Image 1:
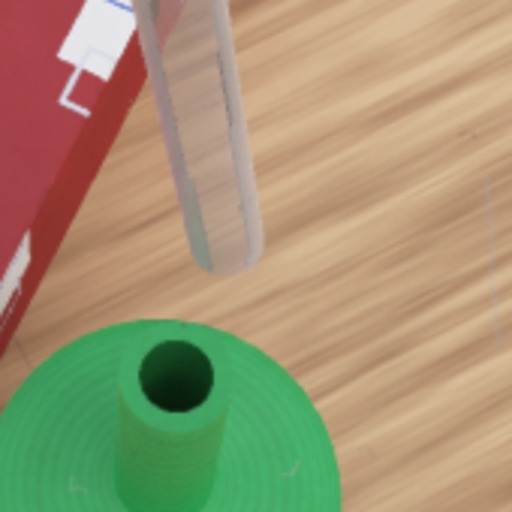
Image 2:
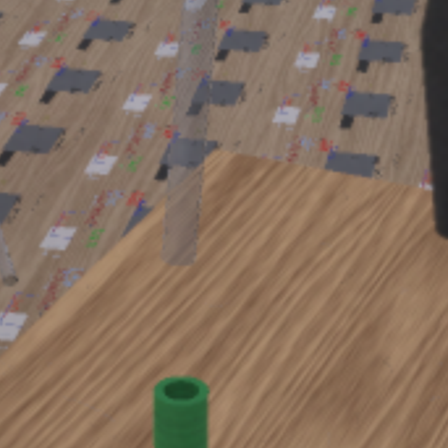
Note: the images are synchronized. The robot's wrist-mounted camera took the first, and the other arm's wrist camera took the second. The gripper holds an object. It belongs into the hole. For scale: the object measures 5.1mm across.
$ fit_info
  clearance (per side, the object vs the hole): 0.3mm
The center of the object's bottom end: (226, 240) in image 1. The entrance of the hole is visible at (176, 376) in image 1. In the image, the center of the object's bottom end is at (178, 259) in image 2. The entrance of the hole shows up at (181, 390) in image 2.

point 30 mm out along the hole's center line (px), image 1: (192, 250)
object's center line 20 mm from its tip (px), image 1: (206, 142)
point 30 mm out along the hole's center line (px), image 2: (182, 219)
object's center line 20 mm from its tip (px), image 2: (189, 129)
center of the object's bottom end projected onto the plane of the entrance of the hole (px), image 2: (177, 402)
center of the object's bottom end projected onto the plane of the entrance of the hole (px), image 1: (209, 346)
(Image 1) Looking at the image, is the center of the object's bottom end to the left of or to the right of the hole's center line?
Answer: right
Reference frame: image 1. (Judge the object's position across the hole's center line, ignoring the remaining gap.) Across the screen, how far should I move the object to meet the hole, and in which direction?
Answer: 2.1 mm to the left
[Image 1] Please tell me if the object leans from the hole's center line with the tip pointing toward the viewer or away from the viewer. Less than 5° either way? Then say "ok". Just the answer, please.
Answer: ok
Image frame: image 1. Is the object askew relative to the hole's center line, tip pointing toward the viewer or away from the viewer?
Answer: away
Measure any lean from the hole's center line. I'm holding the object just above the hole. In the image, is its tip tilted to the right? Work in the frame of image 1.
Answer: Yes
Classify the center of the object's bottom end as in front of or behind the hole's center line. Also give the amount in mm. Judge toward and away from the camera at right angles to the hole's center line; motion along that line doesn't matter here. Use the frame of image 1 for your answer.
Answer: behind, 2.7 mm
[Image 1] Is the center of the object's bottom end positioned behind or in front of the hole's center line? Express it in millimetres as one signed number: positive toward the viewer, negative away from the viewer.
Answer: -2.7
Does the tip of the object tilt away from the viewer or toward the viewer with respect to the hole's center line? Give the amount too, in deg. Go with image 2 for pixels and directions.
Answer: toward, 5°
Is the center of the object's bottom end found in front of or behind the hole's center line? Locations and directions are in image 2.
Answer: in front
